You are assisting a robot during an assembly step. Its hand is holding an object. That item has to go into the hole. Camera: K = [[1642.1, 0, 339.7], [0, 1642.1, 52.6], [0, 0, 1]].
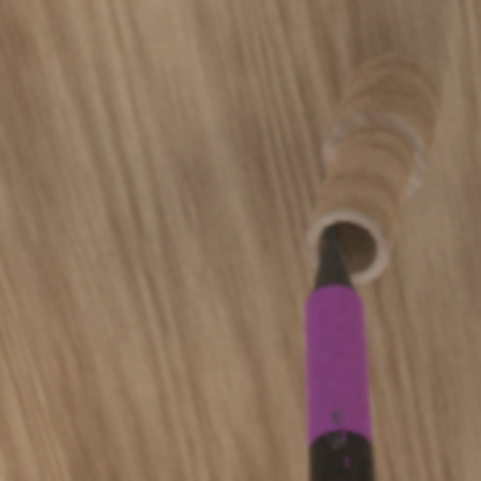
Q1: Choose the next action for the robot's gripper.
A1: Swing the object's tail end 14° left and 8° to the near side, pivoting on its leading end. Move the object 3.0 mm right and 6.2 mm to the far side. Then guide it straight in.
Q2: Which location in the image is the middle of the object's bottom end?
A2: [330, 226]
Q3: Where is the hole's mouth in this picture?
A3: [346, 248]
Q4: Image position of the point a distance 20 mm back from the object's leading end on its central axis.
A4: [335, 335]
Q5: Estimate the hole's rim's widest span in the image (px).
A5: 61
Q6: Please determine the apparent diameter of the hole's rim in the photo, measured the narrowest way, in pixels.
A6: 52
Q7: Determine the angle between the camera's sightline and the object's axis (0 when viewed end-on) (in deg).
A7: 41
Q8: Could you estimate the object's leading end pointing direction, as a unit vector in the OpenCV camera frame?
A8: [-0.04, -0.57, 0.82]
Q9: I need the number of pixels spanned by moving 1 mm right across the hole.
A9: 7.4
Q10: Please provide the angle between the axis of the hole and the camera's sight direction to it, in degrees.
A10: 32
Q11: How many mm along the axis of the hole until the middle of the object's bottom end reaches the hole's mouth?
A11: 6.0 mm
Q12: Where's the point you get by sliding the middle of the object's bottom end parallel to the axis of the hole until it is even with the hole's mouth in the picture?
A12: [337, 204]
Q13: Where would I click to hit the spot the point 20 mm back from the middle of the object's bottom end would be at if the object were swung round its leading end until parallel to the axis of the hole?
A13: [302, 309]
